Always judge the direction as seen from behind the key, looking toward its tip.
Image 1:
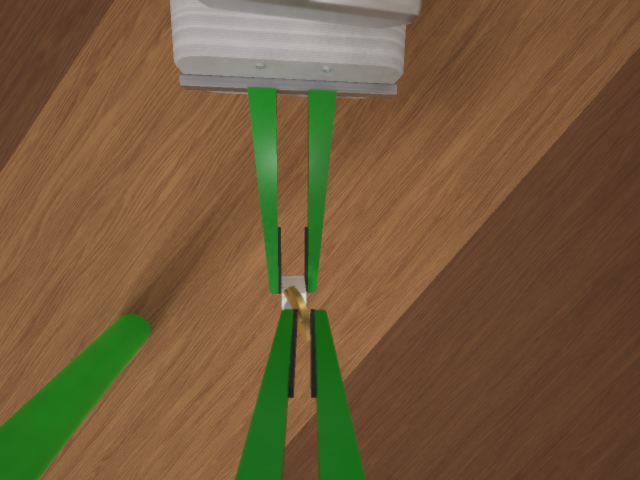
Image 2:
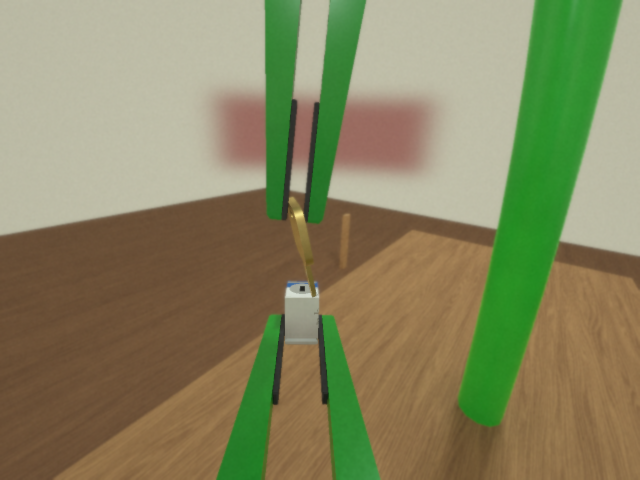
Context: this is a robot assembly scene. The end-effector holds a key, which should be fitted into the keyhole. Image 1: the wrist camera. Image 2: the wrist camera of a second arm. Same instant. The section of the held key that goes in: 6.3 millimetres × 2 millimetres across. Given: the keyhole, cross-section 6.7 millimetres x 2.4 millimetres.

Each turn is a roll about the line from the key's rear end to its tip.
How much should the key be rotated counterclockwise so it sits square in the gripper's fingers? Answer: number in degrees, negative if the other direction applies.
-13.6
